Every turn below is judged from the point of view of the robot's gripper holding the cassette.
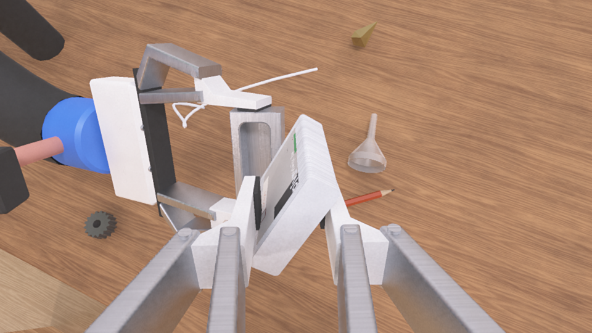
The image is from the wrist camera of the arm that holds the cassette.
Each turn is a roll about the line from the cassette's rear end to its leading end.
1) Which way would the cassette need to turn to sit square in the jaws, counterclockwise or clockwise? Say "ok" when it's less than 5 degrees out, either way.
counterclockwise
